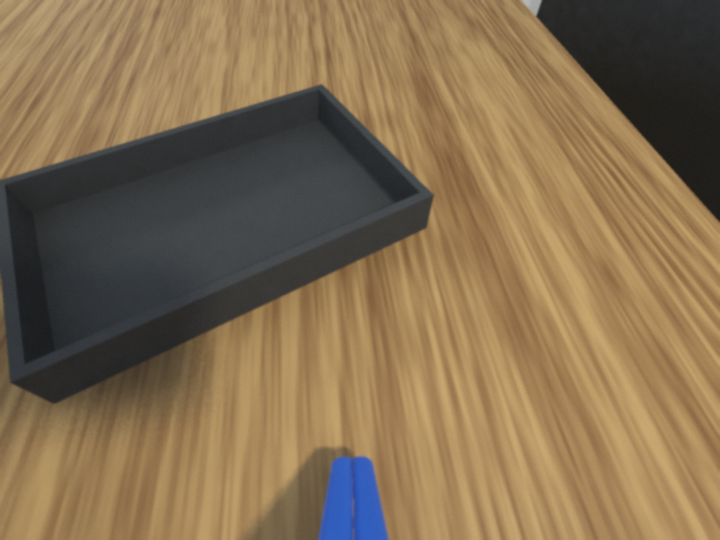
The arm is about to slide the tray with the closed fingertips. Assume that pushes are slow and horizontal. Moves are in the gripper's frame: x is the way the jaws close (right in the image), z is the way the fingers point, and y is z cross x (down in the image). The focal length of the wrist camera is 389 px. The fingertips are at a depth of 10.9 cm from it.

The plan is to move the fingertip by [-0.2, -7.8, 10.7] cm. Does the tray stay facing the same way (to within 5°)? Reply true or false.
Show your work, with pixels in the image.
The push goes from [352, 464] to [343, 159].
In the image, it goes mostly up.
The center of mass is at [222, 213]. Projected to the push's height, it's at [220, 208].
The push's line passes right of the center of mass.
Pushing up, right of the center of mass, turns it counterclockwise.
Answer: false

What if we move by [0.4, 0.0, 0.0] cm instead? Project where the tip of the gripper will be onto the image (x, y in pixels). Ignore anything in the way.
[364, 463]

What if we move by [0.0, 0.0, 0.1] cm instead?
[352, 460]

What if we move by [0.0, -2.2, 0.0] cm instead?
[351, 397]
